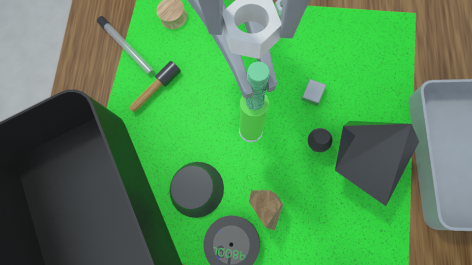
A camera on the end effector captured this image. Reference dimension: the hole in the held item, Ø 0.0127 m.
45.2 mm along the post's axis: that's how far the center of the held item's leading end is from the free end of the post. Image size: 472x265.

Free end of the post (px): [258, 70]
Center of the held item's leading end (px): [250, 35]
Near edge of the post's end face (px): [257, 80]
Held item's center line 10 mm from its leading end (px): [251, 18]
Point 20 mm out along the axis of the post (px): [261, 50]
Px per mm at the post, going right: 1.9
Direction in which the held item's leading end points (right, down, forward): [0.01, 0.30, 0.95]
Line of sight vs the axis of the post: 28°
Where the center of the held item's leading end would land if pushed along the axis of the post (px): [247, 84]
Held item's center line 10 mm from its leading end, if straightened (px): [251, 19]
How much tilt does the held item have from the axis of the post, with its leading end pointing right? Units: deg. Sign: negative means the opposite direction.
0
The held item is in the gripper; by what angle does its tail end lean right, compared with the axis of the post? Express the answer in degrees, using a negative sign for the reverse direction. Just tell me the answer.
0
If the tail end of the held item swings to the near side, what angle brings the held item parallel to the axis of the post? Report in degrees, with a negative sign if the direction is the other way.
1
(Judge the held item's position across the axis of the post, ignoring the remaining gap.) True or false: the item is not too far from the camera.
True
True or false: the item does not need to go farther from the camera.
False
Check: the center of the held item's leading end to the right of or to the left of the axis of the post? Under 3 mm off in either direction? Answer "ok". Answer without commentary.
Left
